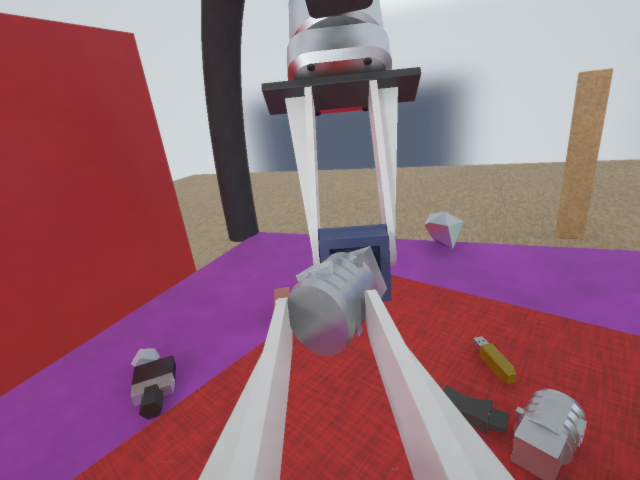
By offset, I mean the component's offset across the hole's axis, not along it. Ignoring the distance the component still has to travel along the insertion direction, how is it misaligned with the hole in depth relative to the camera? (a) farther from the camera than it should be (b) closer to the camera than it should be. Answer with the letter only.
b

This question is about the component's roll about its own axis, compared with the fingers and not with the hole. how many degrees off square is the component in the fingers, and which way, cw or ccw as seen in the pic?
19° ccw

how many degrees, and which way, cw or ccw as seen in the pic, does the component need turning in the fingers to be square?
19° cw

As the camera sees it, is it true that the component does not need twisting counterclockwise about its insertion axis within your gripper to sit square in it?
Yes

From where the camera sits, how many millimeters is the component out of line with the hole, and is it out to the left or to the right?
1.3 mm, to the right

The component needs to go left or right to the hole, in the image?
Left

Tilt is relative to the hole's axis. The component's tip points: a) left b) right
b

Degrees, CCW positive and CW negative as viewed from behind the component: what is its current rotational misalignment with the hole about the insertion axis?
19°
